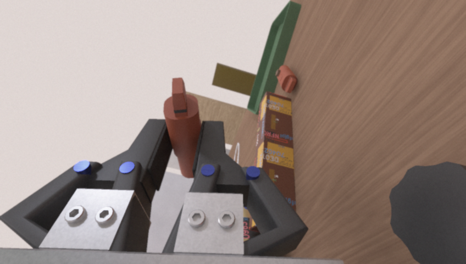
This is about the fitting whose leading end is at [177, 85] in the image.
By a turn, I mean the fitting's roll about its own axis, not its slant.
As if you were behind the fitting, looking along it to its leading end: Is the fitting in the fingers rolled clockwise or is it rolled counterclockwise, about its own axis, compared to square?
Clockwise

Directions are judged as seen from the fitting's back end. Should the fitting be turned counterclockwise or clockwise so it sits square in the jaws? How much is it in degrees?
Counterclockwise, 13°
